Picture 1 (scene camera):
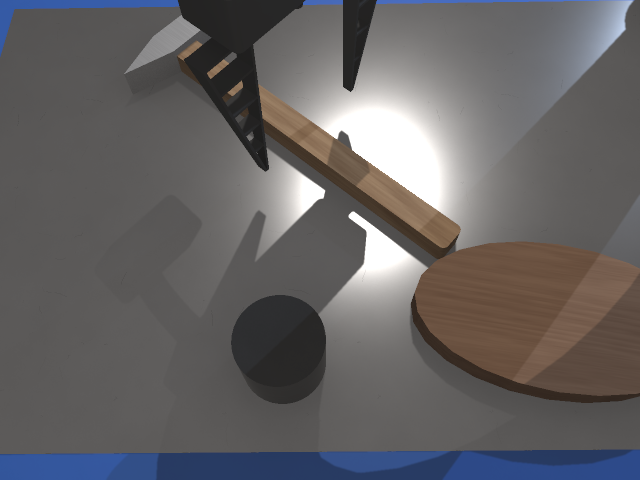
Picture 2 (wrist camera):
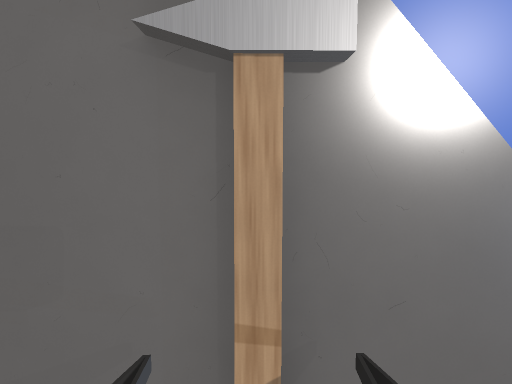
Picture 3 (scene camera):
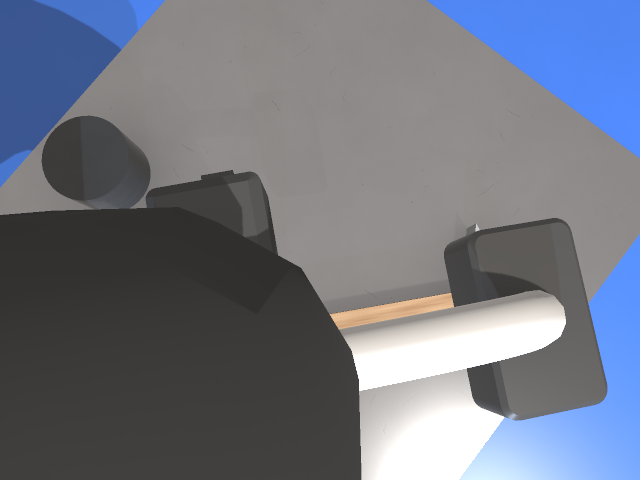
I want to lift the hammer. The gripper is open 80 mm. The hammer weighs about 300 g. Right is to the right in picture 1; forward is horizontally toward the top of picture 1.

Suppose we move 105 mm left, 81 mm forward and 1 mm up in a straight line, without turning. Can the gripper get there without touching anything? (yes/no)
yes
